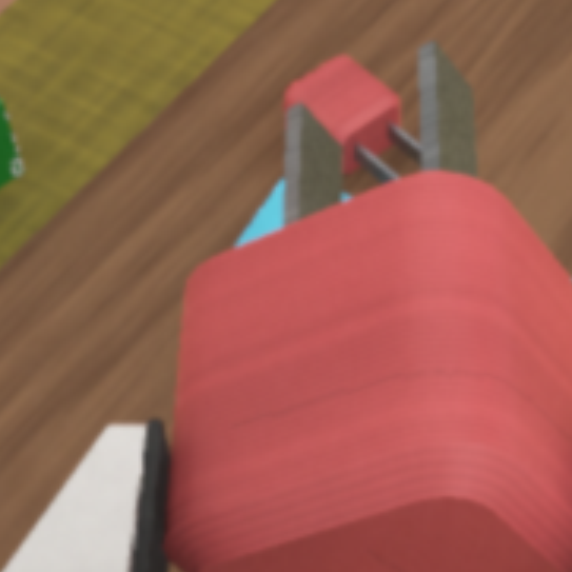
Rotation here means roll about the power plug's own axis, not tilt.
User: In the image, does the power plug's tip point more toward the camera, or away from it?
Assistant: away
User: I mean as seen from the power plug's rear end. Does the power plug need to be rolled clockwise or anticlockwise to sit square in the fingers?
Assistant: clockwise
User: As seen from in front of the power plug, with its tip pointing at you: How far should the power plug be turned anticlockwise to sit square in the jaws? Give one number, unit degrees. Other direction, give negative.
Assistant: 32
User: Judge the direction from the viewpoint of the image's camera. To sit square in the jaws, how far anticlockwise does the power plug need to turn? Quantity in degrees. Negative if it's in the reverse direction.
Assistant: -32
